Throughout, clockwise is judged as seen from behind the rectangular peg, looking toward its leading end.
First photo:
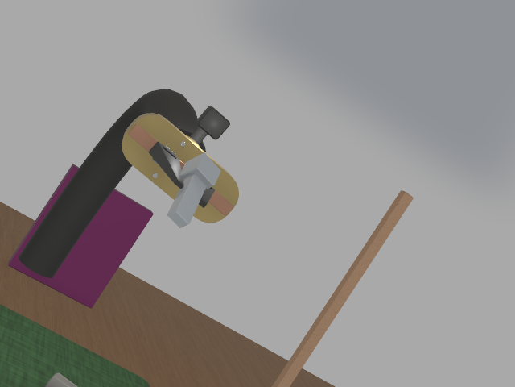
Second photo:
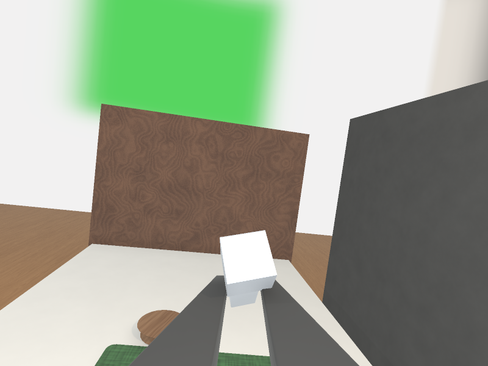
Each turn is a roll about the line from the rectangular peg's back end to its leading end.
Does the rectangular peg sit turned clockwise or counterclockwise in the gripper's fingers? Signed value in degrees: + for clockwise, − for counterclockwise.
-11
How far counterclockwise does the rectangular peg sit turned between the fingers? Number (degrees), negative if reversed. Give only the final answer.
11
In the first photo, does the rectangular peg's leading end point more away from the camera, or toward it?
Toward
